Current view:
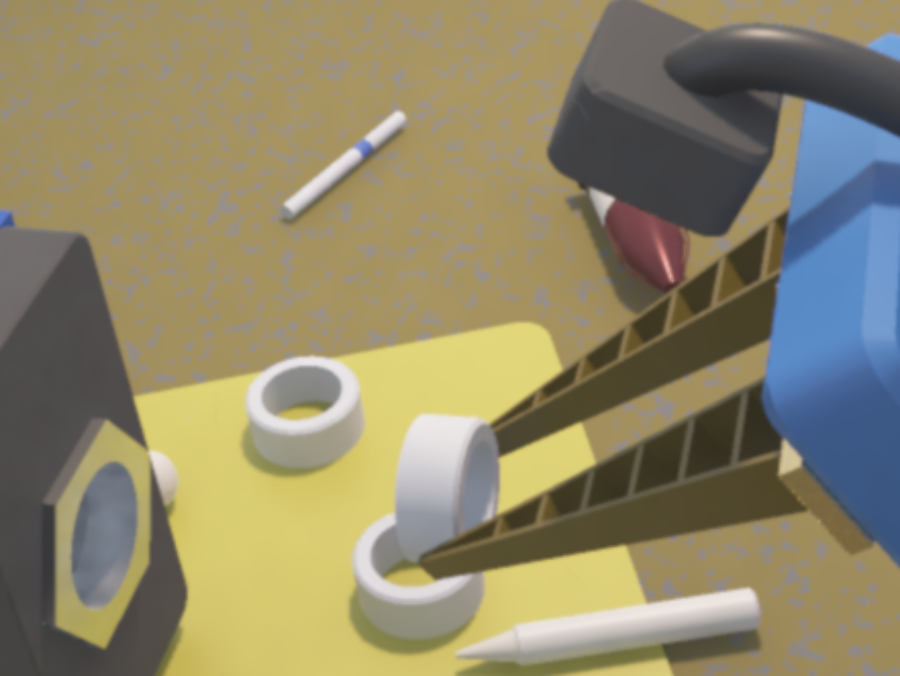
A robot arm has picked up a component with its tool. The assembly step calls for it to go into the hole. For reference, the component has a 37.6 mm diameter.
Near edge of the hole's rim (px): [72, 532]
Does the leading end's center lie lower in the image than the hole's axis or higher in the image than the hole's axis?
Higher
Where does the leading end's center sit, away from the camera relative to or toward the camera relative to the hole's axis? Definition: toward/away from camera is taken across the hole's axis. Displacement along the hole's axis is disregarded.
Away
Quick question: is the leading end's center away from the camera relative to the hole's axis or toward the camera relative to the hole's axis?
Away
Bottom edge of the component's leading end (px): [412, 561]
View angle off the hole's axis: 65°
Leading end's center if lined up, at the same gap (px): [388, 573]
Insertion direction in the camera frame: [-0.95, -0.08, 0.30]
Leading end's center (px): [420, 487]
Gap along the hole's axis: 76.1 mm
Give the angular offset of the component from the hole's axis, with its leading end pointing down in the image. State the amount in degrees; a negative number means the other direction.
1
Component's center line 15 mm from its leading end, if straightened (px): [476, 494]
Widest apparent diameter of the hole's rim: 150 px
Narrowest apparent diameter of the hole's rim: 63 px
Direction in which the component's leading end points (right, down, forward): [-0.93, -0.04, 0.36]
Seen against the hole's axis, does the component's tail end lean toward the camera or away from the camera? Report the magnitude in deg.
Toward, 4°
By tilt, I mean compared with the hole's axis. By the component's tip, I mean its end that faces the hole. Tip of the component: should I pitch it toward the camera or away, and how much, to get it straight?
Toward, 4°
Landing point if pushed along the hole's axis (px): [149, 455]
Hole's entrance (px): [105, 535]
